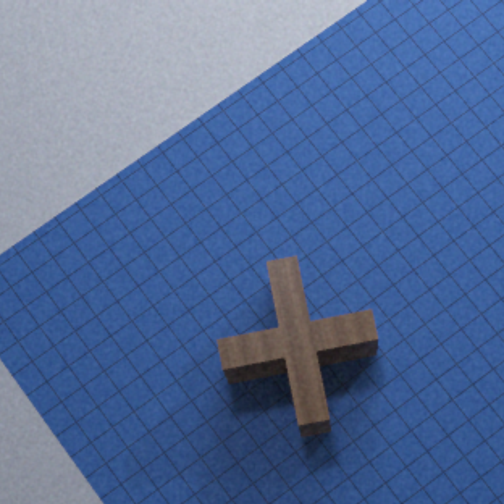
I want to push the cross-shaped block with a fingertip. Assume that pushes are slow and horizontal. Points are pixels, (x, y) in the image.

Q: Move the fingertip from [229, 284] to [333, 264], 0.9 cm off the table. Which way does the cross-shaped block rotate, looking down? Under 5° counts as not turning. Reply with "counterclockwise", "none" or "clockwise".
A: clockwise
